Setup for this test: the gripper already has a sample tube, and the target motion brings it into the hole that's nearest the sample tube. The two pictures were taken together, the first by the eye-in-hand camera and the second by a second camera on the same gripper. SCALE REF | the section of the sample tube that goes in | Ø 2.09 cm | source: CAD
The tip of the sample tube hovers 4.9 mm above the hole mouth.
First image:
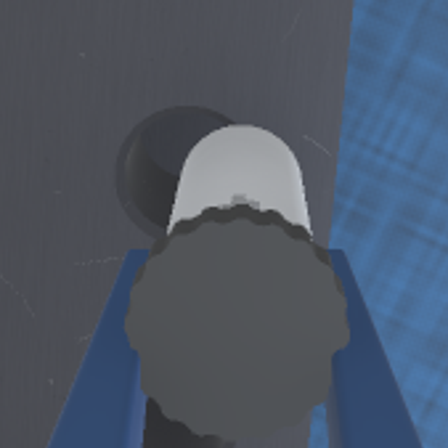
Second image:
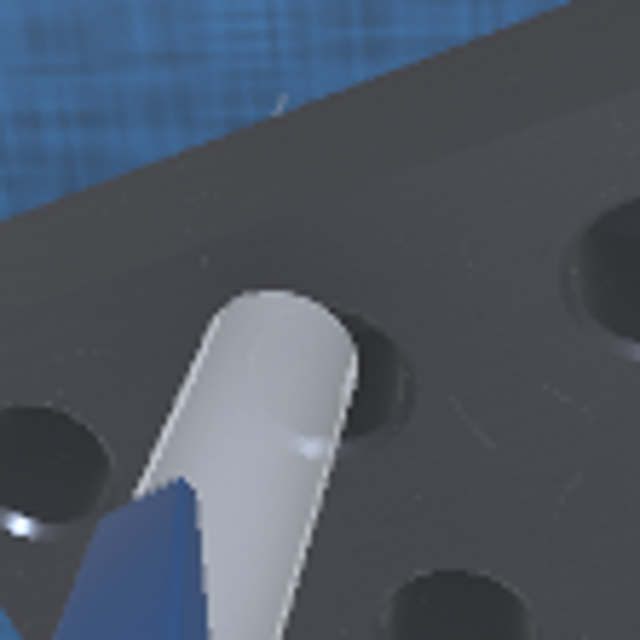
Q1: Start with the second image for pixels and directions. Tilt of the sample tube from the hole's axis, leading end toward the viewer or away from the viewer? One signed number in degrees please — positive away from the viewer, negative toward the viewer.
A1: -4
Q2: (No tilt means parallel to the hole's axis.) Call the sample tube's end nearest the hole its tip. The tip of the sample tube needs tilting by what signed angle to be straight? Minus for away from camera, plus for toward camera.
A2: -4°
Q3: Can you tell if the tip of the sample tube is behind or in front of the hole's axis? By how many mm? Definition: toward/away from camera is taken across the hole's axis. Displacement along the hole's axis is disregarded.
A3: 7.0 mm in front
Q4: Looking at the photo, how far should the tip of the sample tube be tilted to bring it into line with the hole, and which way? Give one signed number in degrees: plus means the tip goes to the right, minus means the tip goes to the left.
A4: -4°
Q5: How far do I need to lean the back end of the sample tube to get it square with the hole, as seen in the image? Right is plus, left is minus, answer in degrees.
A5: 4°
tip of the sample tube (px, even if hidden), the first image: (241, 184)
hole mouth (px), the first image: (187, 176)
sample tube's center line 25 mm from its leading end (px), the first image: (240, 224)
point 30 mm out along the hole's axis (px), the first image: (178, 243)
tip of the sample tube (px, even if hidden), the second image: (283, 351)
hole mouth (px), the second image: (324, 383)
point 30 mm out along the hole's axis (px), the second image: (296, 524)
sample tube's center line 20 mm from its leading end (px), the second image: (247, 447)
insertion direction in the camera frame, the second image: [0.18, -0.44, 0.88]
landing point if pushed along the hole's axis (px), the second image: (288, 331)
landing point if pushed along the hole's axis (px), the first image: (241, 174)
